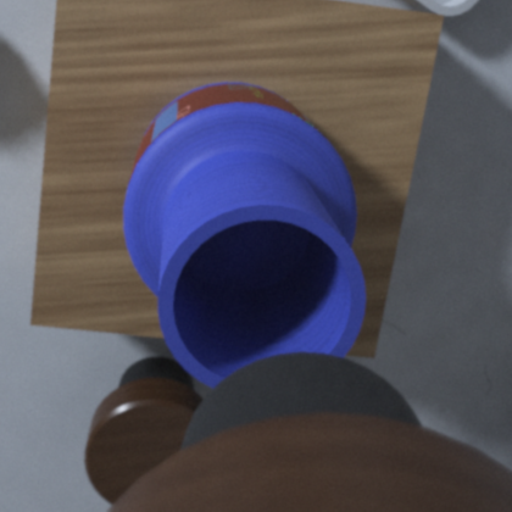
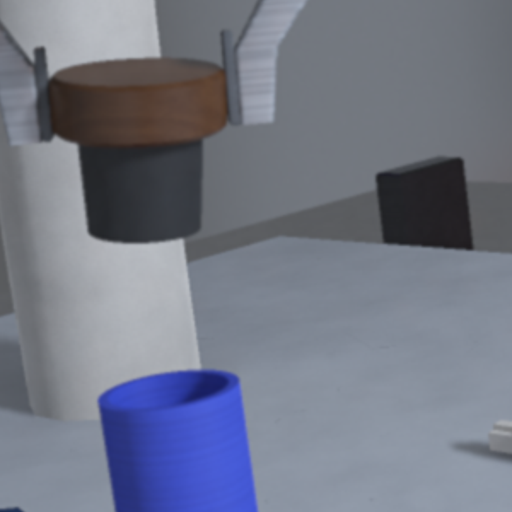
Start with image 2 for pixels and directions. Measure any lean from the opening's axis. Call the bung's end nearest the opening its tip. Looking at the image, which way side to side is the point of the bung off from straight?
Left
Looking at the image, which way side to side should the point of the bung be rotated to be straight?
Right
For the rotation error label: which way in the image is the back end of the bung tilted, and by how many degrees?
Right, 6°
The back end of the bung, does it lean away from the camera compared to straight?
No
